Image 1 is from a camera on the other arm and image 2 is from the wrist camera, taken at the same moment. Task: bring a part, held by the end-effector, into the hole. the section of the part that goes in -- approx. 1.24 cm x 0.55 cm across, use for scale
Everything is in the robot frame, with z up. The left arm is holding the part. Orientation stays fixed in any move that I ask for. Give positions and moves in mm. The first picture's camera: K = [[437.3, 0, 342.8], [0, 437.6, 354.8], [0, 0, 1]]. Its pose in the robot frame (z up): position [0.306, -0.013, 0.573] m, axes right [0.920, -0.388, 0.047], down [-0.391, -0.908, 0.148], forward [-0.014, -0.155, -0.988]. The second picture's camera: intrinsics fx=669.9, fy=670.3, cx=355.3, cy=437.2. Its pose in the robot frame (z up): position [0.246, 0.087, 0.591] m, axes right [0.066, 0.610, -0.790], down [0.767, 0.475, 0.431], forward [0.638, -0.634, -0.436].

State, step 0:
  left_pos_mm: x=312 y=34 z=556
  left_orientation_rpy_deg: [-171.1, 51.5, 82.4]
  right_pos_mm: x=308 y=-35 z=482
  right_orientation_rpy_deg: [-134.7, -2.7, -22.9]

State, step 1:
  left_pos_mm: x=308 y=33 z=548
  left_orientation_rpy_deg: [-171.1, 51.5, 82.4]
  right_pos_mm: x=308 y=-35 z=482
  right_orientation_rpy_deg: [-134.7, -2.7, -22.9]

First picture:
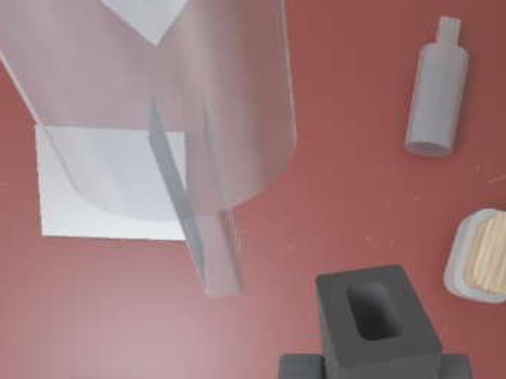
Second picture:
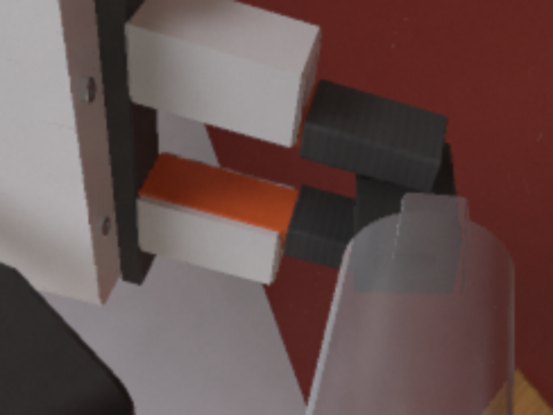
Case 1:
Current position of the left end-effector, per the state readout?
x=308 y=33 z=548
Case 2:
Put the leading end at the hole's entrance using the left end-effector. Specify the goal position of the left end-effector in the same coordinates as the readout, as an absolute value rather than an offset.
x=327 y=18 z=543
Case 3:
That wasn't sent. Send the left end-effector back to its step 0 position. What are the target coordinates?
x=312 y=34 z=556
